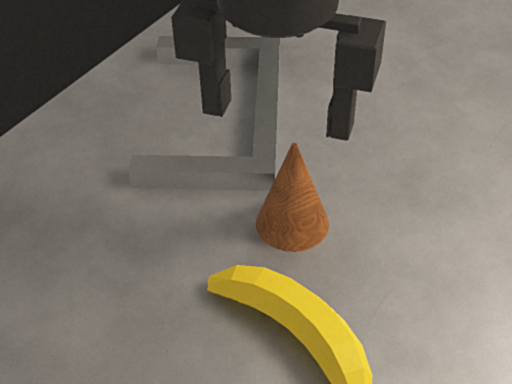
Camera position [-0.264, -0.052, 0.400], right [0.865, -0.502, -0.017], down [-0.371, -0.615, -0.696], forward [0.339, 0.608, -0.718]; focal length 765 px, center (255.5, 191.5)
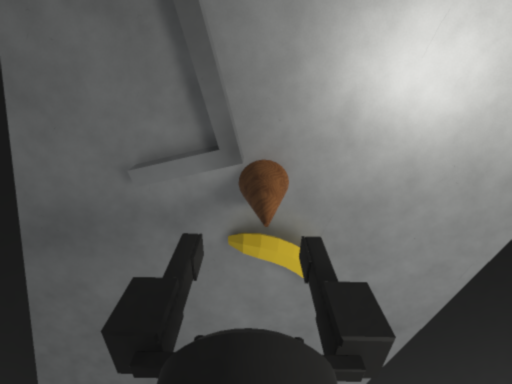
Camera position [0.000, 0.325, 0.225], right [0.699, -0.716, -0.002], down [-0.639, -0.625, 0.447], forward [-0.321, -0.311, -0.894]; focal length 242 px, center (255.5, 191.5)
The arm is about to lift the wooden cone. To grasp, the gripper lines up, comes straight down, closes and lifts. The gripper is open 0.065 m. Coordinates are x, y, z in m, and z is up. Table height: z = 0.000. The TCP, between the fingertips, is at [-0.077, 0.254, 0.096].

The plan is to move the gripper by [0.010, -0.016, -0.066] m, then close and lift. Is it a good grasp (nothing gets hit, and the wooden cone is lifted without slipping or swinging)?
Yes
